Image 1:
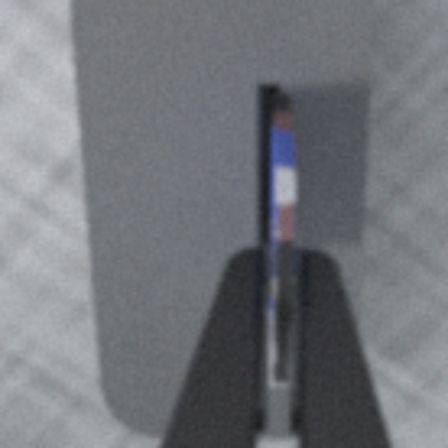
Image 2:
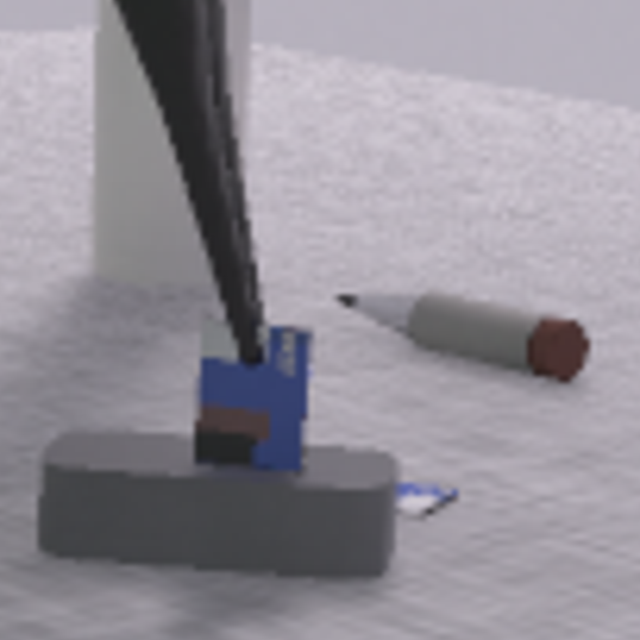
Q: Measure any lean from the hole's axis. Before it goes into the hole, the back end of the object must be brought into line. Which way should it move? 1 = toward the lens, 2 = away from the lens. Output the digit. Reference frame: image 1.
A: 2
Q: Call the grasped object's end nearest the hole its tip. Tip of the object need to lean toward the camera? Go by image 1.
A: Yes
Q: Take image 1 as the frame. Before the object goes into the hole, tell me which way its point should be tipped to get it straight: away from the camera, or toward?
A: Toward
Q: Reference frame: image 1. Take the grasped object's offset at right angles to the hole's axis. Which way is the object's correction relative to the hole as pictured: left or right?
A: Left
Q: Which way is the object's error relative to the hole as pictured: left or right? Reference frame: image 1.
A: Right
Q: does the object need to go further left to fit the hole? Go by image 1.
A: yes
